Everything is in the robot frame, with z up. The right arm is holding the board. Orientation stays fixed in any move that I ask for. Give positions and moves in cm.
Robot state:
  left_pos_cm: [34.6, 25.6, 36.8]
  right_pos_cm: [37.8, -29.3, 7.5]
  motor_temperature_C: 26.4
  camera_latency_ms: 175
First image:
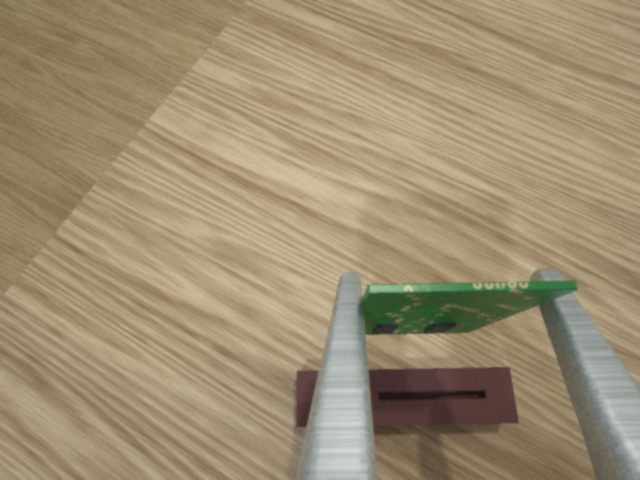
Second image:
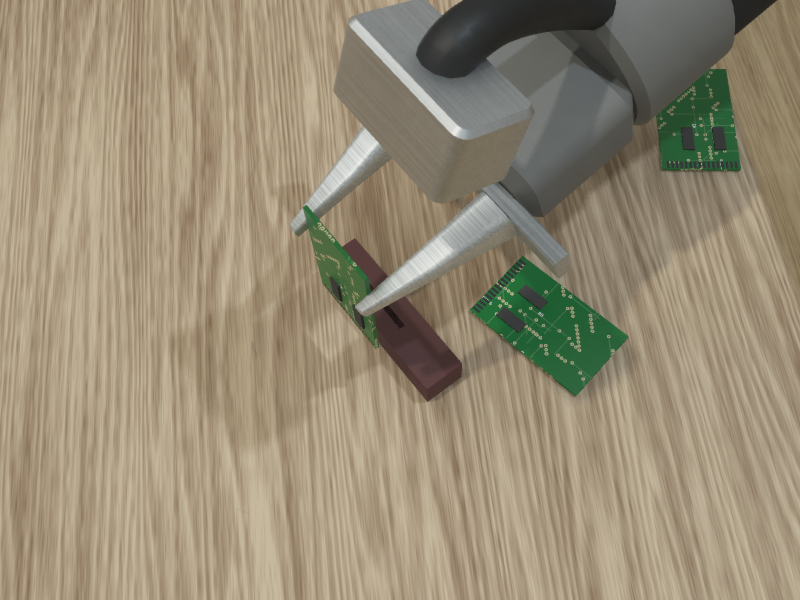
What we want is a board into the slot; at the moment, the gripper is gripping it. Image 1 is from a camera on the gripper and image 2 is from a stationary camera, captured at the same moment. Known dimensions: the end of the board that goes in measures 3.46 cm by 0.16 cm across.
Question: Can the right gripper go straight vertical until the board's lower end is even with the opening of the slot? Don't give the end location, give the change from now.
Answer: [0.0, 0.0, -2.3]

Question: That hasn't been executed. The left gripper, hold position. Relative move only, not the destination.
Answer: [0.0, 0.0, 0.0]
